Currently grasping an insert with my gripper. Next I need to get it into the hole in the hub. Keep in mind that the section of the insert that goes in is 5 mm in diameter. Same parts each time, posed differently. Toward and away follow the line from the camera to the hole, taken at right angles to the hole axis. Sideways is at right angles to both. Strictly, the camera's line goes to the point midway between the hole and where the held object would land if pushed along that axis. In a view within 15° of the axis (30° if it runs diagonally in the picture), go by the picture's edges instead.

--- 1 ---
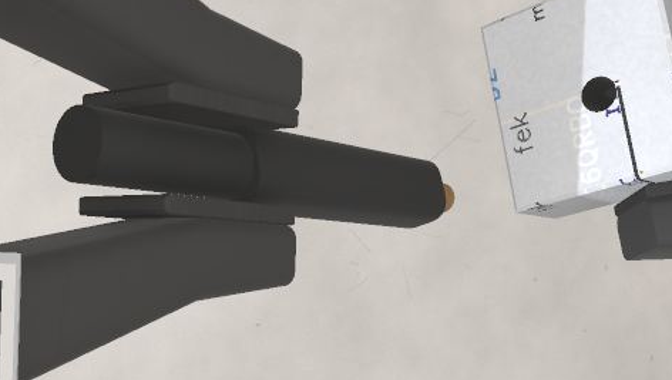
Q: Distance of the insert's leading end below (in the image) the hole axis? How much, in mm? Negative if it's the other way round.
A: 22.1

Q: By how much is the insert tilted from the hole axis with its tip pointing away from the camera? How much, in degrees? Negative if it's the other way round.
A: 0

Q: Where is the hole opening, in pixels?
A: (598, 94)

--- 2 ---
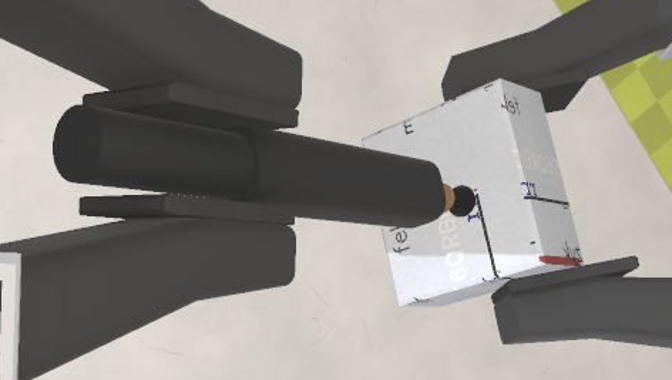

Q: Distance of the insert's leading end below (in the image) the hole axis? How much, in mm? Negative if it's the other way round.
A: 0.0

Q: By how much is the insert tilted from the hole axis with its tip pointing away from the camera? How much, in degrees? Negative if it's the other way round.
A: 0

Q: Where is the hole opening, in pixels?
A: (461, 201)

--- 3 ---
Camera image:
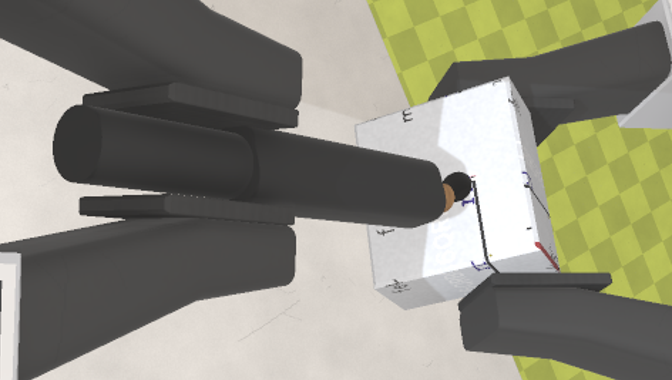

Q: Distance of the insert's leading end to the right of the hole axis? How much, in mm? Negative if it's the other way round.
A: -1.3

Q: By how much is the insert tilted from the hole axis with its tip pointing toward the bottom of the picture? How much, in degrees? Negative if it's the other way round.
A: -12

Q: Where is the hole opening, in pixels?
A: (456, 186)

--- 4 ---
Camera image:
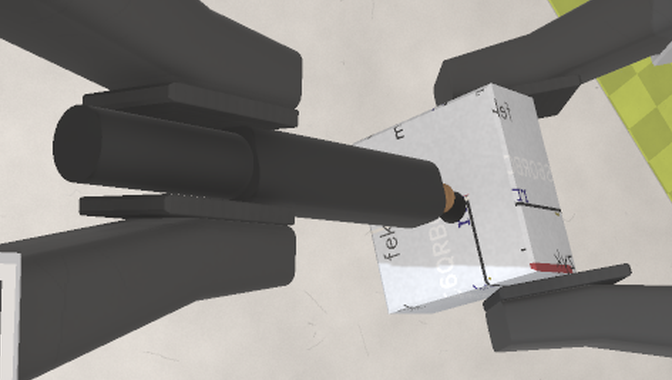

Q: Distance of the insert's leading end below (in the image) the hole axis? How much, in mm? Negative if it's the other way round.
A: -1.2

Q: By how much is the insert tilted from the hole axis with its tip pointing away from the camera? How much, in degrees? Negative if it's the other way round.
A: 0

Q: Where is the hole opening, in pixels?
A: (451, 207)

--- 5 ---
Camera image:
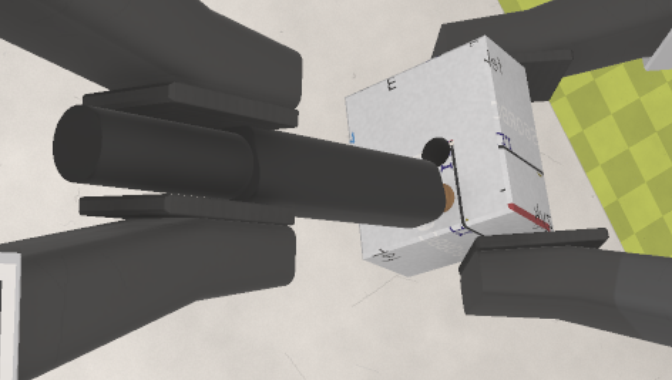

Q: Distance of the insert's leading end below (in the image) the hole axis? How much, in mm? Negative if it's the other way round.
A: 6.2

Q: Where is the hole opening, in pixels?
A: (435, 152)

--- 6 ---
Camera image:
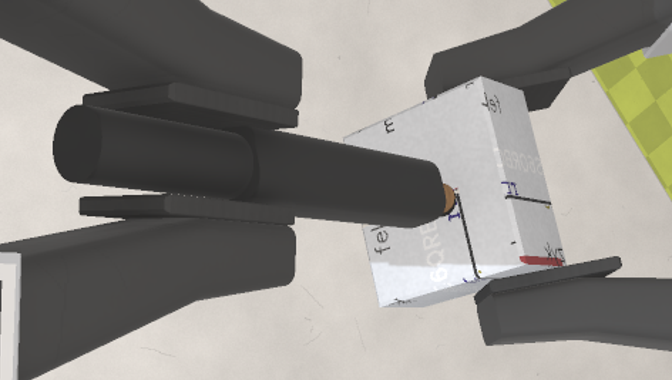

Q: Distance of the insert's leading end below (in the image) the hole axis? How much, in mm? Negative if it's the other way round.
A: -0.4

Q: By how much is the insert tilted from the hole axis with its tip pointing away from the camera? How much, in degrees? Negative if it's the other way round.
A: 0

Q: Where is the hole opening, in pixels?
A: (441, 200)

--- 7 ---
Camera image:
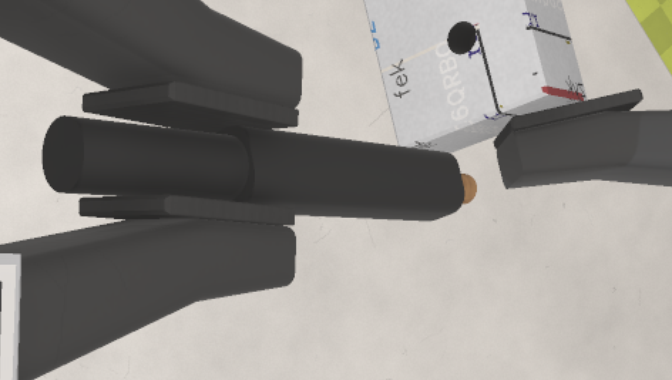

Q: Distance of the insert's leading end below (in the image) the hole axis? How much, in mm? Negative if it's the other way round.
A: 24.5

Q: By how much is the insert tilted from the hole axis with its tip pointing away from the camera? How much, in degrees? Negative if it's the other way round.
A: -5

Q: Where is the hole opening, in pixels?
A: (461, 37)

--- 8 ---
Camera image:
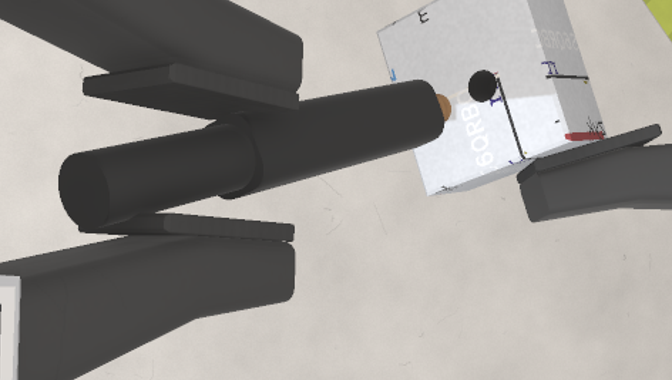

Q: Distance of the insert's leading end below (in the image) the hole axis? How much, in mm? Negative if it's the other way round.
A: 3.9

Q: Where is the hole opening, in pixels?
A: (482, 86)
